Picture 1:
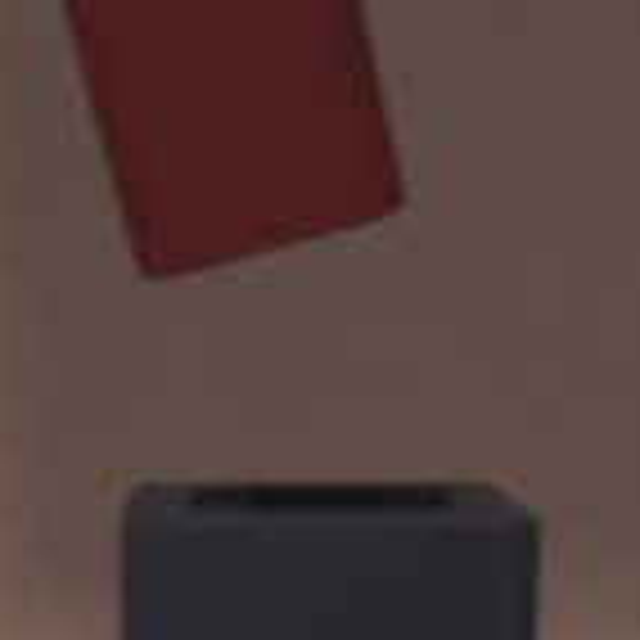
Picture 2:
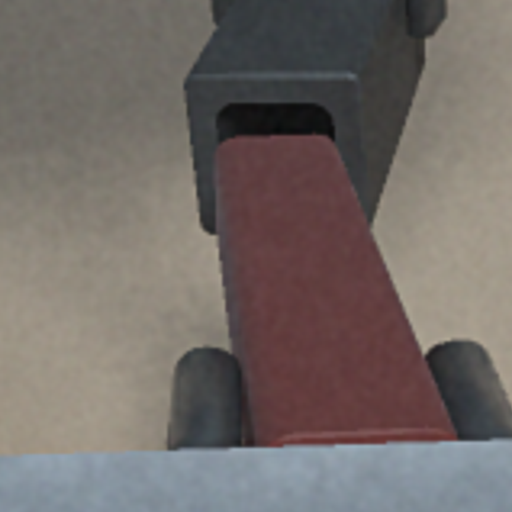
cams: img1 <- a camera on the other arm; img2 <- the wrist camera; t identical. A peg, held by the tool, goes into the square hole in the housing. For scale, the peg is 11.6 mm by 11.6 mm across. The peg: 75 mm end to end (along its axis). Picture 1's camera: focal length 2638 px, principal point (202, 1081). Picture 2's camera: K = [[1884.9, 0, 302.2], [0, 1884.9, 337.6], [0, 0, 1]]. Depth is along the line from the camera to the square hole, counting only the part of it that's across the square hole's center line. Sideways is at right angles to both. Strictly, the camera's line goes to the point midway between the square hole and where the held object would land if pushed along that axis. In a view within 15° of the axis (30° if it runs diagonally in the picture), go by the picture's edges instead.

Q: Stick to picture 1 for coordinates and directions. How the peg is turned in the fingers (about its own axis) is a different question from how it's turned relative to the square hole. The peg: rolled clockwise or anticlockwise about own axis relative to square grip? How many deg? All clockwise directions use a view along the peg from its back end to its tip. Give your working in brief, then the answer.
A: Across its tip, its midline runs from (142, 259) to (404, 186)
Square in the fingers, that would run from (142, 259) to (404, 186)
So it's rolled about 0°
=> 0 degrees
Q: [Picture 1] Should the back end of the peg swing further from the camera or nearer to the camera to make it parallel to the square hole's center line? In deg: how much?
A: Further, 12 degrees
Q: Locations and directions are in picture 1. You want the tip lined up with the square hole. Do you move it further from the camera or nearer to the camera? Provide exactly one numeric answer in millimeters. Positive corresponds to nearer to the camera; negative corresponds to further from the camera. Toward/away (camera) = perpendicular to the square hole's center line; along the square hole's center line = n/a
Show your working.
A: Picture 1: tip at (272, 223), square hole at (322, 498)
Picture 2: tip at (277, 196), square hole at (277, 158)
Let g be the gap along the axis, d the offset away from picture 1's camera, and s the offset to the right in picture 1
s ≈ -2.3 mm
In picture 1 it looks 11.5 mm out along the axis: 1.0 g + 0.08 d = 11.5
In picture 2 it looks 3.3 mm out along the axis: 0.46 g + 0.8 d + 0.37 s = 3.3
Solving: g = 11.6 mm, d = -1.5 mm
=> -1.5
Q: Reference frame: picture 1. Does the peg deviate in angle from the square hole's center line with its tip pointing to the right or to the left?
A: Right
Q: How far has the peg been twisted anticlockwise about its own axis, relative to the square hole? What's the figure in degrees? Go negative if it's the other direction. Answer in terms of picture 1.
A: -3
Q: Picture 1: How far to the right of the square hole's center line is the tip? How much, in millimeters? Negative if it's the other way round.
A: -2.3
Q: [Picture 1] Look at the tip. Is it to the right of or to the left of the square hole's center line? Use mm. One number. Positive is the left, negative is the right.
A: 2.3
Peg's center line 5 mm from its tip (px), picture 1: (242, 104)
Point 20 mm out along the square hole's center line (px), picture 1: (328, 18)
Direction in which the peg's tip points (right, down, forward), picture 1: [0.27, 0.85, 0.46]
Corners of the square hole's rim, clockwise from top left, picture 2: (213, 102), (332, 102), (340, 212), (225, 211)
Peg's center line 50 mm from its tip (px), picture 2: (324, 377)
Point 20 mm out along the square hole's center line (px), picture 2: (235, 250)
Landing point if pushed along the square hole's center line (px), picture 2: (299, 144)
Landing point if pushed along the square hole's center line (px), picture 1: (270, 501)
